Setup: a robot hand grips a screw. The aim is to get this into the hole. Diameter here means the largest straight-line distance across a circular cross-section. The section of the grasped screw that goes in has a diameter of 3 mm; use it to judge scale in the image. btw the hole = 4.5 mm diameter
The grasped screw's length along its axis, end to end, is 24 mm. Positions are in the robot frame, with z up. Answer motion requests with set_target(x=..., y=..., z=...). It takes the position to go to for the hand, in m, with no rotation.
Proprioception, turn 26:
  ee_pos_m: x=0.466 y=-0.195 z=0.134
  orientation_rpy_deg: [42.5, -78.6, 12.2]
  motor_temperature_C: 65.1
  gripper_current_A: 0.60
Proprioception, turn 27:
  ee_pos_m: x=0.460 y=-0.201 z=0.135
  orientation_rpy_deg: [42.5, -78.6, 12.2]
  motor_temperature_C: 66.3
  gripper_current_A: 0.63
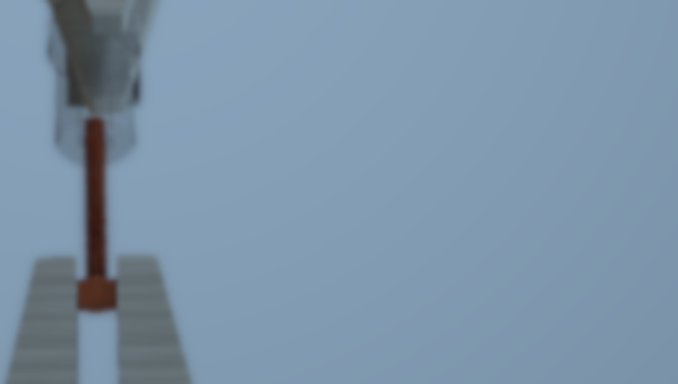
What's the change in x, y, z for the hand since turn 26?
x=-0.006 y=-0.006 z=0.001

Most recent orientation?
[42.5, -78.6, 12.2]
